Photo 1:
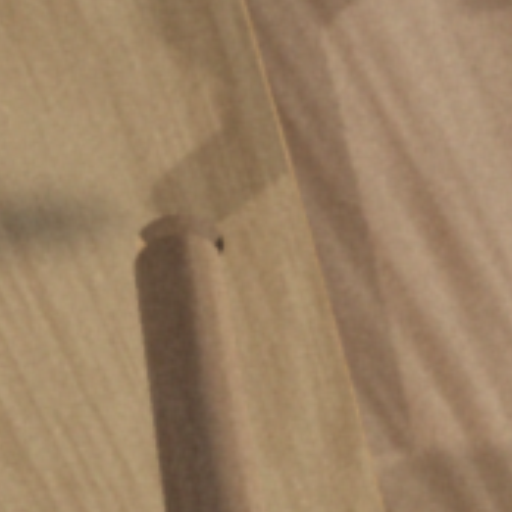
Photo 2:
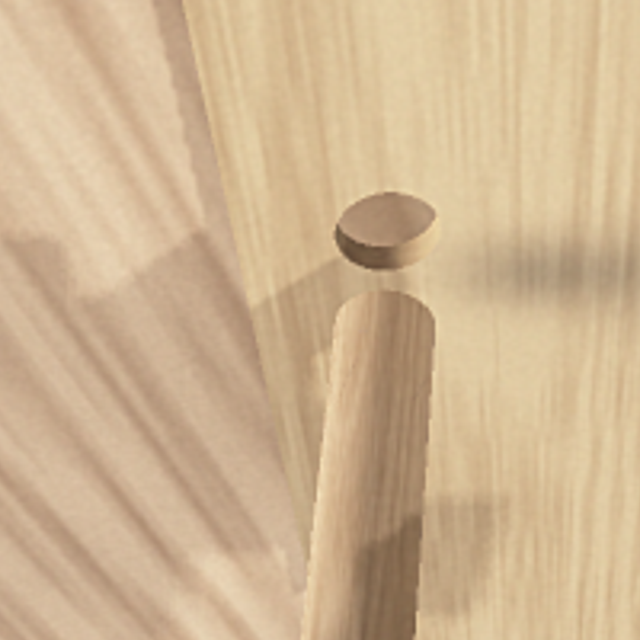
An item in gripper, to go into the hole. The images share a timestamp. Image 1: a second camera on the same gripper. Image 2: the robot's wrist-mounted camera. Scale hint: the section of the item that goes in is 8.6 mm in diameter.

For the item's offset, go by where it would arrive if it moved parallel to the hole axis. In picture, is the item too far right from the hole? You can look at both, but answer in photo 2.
No

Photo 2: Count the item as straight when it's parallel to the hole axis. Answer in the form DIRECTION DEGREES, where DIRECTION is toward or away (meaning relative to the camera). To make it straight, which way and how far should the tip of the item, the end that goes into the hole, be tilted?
toward 2.0

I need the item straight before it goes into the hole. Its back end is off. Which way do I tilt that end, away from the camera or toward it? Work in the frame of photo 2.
Away from the camera.

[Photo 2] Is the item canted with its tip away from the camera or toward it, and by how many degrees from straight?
Tip away from the camera, 2.0°

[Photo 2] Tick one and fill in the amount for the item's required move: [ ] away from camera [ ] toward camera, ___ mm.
Toward camera, 4.1 mm

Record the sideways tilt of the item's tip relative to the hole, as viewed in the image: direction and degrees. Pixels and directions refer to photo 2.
Right, 6.1°

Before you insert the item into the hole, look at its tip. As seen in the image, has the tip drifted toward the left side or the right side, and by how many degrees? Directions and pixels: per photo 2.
The right side, 6.1 degrees
